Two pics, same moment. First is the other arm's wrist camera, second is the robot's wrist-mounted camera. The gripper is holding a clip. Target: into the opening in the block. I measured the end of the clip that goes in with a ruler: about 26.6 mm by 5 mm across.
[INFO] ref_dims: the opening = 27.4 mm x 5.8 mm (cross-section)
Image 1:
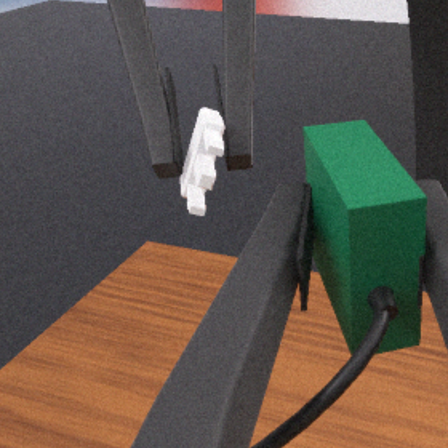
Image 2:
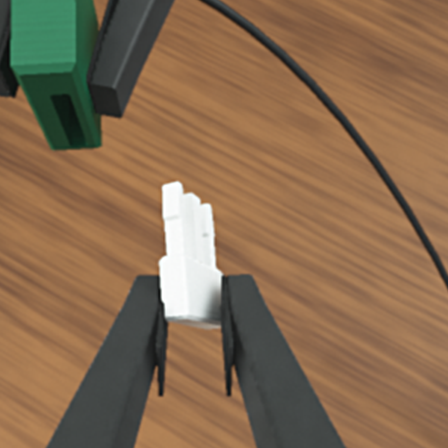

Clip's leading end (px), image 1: (206, 181)
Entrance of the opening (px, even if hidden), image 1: (330, 199)
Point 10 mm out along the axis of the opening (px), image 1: (322, 184)
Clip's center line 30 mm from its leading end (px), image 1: (201, 154)
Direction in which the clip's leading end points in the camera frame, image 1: [0.30, 0.40, -0.87]
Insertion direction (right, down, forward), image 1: [0.29, 0.49, -0.82]
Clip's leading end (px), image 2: (188, 196)
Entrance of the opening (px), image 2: (70, 122)
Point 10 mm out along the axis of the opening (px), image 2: (70, 151)
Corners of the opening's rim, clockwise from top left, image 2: (49, 94), (69, 93), (88, 145), (70, 146)
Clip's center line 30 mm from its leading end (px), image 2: (195, 295)
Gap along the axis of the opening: 26.2 mm
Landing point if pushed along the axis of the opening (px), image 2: (183, 118)
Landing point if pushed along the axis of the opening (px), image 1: (211, 221)
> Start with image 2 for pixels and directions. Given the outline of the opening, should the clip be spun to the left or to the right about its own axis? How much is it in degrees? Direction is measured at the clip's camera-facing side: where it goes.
Right, 24°
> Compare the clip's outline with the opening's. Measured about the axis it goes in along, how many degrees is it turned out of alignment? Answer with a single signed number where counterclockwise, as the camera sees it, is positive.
+24 degrees
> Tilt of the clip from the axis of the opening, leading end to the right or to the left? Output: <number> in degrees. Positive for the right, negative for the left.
-1
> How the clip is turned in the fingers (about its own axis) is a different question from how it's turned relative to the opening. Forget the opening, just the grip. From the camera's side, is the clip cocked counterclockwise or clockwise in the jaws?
counterclockwise
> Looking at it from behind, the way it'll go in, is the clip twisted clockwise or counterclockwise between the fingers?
counterclockwise
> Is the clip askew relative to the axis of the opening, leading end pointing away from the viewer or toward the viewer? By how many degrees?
Toward, 6°
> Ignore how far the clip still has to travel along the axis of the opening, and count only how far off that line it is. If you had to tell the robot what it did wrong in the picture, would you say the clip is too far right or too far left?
I'd say it's too far right.
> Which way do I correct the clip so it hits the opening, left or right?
left
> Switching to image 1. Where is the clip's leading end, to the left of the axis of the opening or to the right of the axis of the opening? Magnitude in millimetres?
Left, 34.5 mm
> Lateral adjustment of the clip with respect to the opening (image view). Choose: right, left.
Right
